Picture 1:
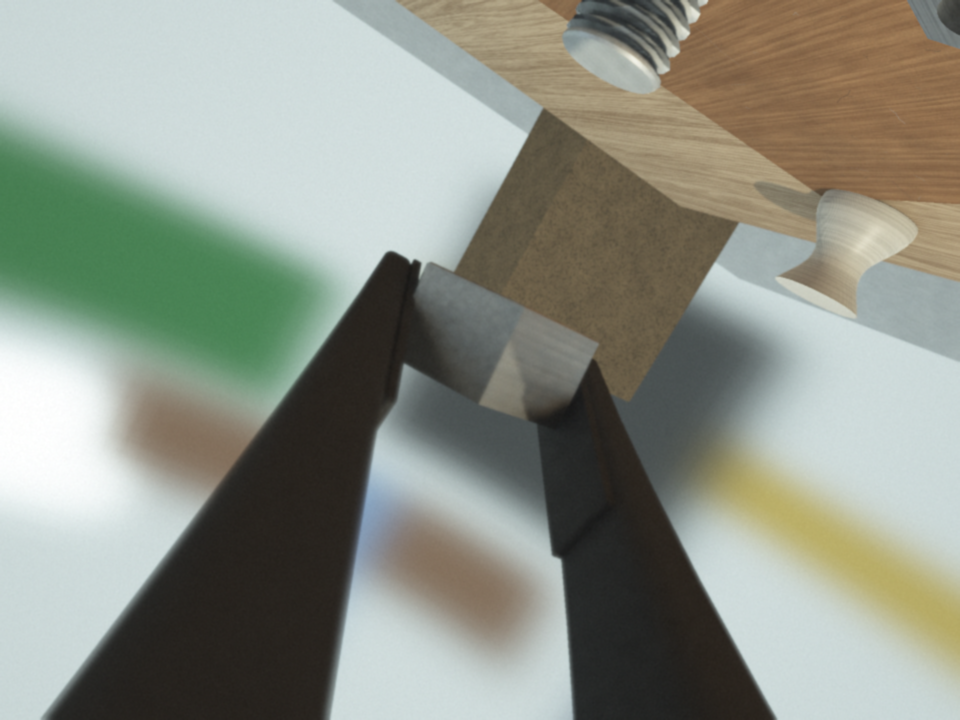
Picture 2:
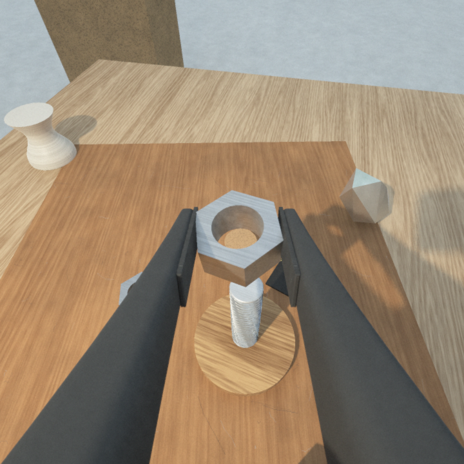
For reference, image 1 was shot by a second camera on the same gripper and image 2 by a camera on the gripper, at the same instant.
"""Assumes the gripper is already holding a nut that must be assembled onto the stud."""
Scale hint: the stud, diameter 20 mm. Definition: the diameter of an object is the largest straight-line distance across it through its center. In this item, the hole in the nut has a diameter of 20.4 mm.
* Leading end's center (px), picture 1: (508, 299)
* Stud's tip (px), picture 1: (607, 65)
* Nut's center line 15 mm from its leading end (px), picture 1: (473, 373)
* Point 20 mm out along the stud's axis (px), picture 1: (551, 167)
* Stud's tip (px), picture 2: (246, 286)
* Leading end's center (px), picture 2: (239, 248)
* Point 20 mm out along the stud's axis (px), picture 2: (247, 267)
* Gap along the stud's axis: 44.4 mm
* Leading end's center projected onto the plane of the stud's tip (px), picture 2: (239, 295)
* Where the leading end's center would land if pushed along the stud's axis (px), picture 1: (636, 73)
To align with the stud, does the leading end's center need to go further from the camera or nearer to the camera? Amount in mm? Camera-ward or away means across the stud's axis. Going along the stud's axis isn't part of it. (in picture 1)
Further, 4.2 mm
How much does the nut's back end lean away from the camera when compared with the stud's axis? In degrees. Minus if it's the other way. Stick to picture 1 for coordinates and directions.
-4.8
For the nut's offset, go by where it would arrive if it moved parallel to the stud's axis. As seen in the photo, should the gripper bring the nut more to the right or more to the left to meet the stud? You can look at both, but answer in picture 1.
It should bring it more to the left.
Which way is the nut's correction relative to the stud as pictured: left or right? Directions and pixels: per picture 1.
Left
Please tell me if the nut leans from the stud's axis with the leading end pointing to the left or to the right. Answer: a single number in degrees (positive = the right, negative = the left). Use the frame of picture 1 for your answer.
-3.9
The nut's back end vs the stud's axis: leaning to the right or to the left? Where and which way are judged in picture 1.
Right
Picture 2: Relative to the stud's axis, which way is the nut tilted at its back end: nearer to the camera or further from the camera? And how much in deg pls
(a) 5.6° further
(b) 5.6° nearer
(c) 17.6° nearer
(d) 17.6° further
b
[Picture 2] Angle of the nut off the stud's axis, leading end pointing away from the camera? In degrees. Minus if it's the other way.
5.6
